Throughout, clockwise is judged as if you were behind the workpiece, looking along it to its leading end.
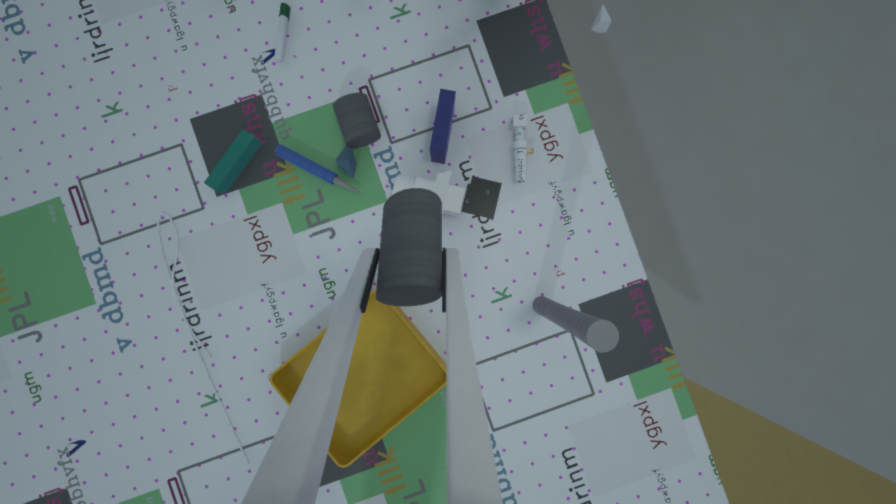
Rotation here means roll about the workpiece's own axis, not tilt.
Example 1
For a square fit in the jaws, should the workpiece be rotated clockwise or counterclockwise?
Counterclockwise
